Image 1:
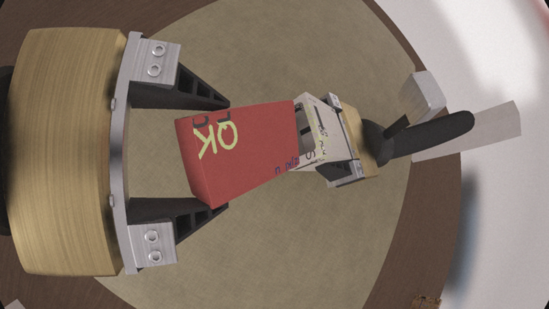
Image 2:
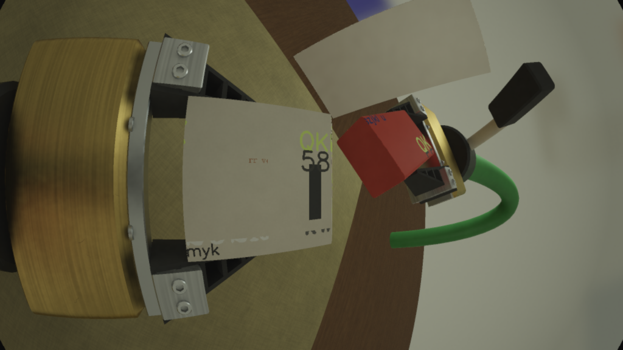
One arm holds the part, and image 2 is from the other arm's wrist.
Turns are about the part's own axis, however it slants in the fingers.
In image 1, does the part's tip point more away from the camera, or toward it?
away

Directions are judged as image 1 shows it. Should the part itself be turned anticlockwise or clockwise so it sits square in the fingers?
anticlockwise

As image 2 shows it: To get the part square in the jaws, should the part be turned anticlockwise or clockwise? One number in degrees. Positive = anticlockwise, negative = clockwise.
-7
